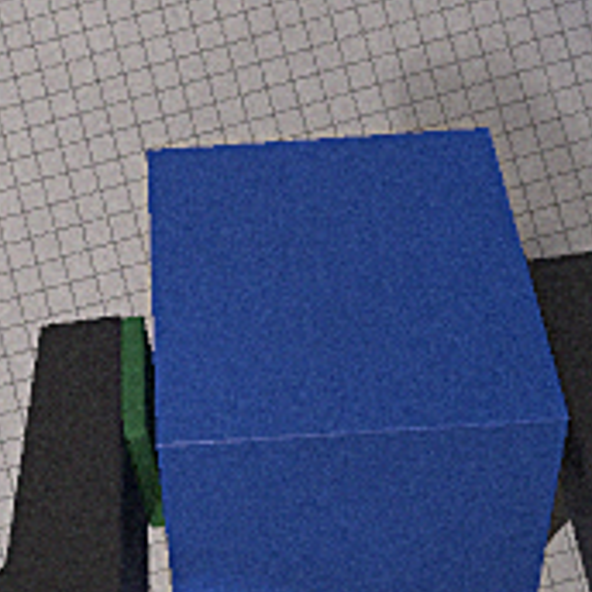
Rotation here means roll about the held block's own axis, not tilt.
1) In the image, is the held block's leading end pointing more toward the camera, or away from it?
away
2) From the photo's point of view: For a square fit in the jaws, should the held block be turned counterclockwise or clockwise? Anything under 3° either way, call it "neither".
counterclockwise
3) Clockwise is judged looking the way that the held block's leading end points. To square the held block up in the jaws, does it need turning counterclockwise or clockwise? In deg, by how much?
6° counterclockwise
